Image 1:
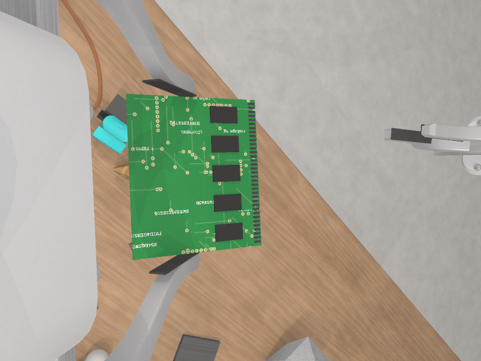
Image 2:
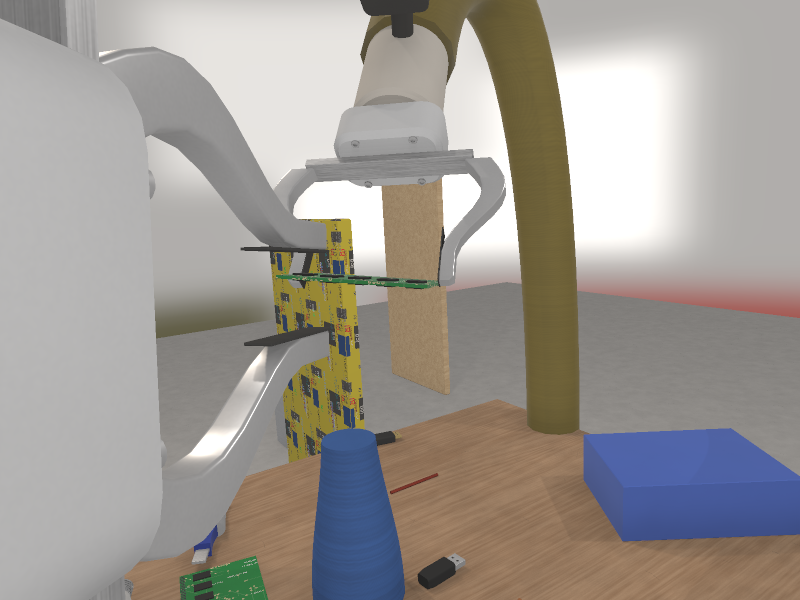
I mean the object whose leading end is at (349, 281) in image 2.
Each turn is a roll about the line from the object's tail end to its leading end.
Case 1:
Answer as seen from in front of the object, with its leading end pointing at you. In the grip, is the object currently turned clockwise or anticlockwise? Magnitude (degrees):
4.5° clockwise

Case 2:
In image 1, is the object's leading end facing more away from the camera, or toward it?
away

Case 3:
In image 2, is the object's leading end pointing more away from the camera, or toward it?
toward

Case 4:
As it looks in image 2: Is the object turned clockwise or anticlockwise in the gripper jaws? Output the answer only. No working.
clockwise

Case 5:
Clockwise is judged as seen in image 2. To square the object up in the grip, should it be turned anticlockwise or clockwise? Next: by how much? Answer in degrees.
4.5° anticlockwise
